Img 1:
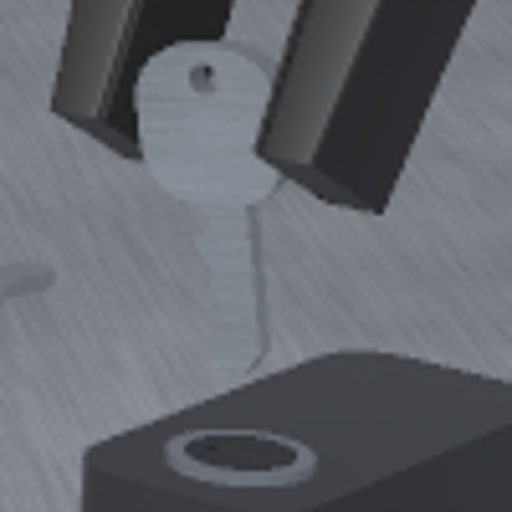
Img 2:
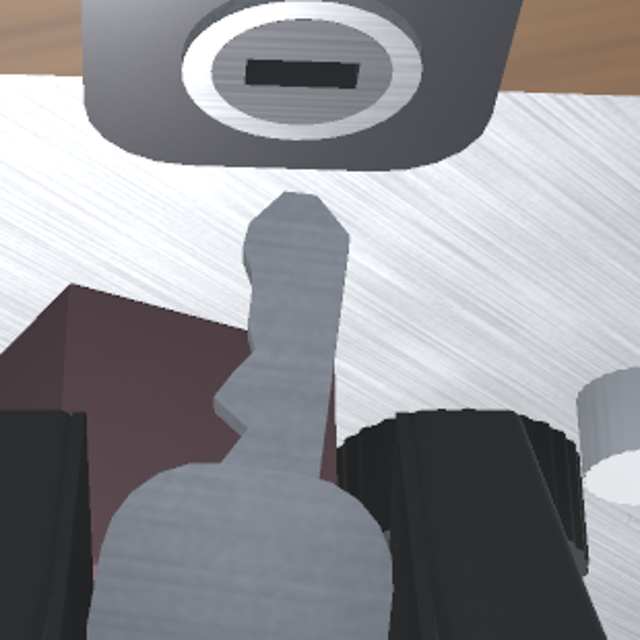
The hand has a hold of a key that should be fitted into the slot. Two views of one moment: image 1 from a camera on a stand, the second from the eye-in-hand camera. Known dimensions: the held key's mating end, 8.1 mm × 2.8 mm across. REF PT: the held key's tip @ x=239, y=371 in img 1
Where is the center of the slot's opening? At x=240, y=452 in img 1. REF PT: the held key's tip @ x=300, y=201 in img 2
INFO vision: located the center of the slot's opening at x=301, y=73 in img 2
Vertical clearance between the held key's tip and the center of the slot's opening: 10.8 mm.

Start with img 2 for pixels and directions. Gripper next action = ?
Tilt the key's rear end 8 degrees right and 4 degrees toward the camera, pivoting on its leading end. Roll it 3 degrees clockwise, as seen from its rear end. Move the key 1.4 mm toward the camera. Then push it straight in.
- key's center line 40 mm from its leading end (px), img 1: x=210, y=58
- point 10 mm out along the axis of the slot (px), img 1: x=245, y=375
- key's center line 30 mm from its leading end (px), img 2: x=244, y=589
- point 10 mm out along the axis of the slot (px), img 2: x=303, y=182
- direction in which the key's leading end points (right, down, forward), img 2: [0.14, -0.86, 0.49]
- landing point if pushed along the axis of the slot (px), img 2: x=299, y=84
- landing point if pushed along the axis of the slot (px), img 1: x=234, y=454
